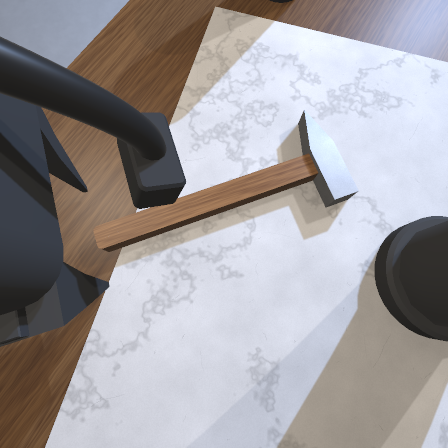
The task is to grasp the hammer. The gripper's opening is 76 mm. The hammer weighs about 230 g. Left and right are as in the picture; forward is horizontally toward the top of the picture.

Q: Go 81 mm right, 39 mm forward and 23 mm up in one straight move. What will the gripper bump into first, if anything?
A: Nothing
